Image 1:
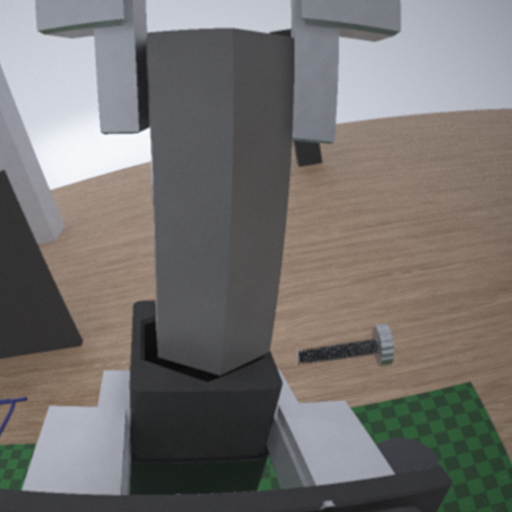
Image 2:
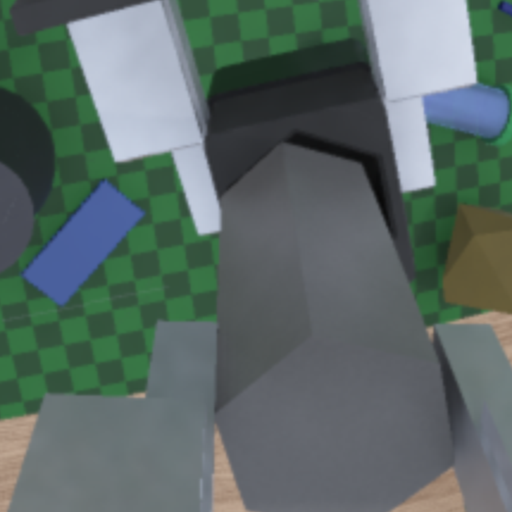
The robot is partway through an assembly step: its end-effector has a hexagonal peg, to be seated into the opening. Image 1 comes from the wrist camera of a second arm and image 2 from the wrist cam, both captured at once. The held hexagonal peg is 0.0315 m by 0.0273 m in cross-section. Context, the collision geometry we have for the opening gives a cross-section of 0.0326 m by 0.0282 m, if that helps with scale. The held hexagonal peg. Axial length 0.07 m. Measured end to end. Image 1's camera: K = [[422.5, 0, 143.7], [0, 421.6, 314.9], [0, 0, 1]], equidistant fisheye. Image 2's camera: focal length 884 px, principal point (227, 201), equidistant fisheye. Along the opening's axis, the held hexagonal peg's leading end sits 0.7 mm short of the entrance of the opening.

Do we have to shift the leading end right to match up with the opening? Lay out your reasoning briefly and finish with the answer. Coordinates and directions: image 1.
Leading end at (210, 335), opening at (199, 338)
Gap along the axis ≈ 0.7 mm
Pushed straight in, it lands at (210, 337)
Its miss has a component of 10.4 px right
Scale that way ≈ 3.91 px/mm
Offset = 10.4 / 3.91 = 2.7 mm
Final answer: no
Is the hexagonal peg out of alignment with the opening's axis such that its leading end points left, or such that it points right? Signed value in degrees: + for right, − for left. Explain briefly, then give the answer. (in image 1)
Leading end at (210, 335)
50 mm back along its center line: (216, 133)
If it were straight, that would be at (226, 133)
The difference has a component of 9.6 px left
At about 4.85 px/mm, that's 9.6 / 4.85 = 2.0 mm
Its back end leans asin(2.0 / 50) = 2° that way, so its leading end points right
Final answer: +2
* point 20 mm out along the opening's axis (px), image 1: (205, 266)
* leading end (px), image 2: (300, 217)
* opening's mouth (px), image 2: (313, 212)
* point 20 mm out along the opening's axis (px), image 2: (318, 258)
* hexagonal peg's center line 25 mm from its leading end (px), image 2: (310, 275)
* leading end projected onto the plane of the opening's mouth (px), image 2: (300, 216)
